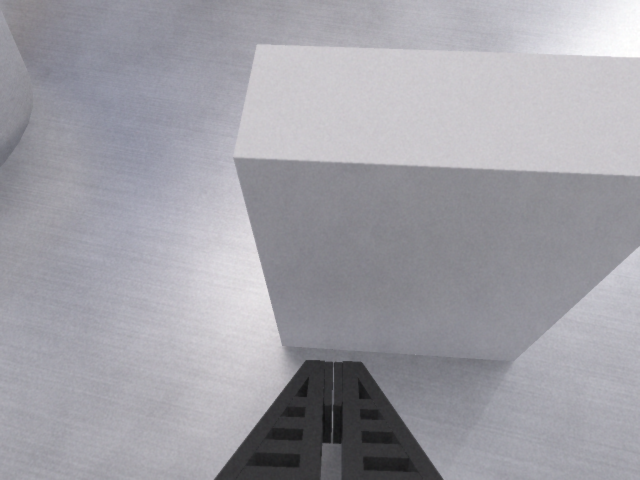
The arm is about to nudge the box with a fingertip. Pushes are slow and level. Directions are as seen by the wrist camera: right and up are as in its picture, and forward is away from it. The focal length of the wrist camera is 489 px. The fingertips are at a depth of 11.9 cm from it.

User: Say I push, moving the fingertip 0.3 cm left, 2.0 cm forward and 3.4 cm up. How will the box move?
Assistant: It slides, and turns clockwise by about 35° (seen from above).

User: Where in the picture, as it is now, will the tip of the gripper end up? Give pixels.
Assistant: (319, 240)

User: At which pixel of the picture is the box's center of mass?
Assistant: (417, 242)
